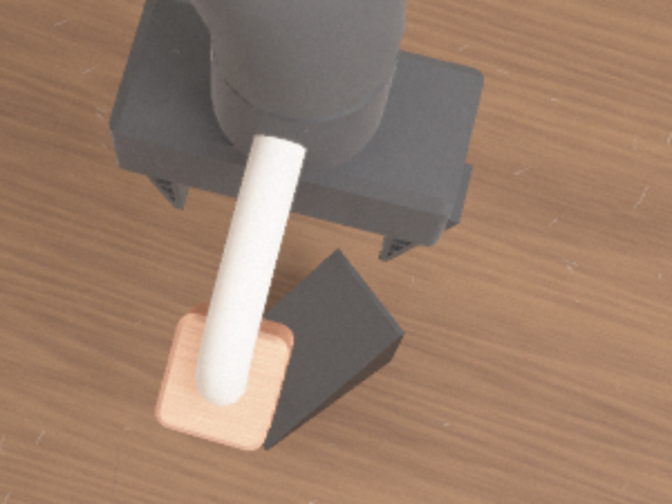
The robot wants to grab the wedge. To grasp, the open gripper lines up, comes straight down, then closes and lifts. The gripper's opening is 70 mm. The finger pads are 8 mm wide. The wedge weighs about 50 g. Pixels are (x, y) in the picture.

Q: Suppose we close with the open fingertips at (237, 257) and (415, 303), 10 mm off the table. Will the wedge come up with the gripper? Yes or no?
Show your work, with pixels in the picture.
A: Way in: clear.
The fingers overlap it by 34 mm from their tips.
They meet a corner or a slope.
That's too steep for friction to hold.
Answer: No
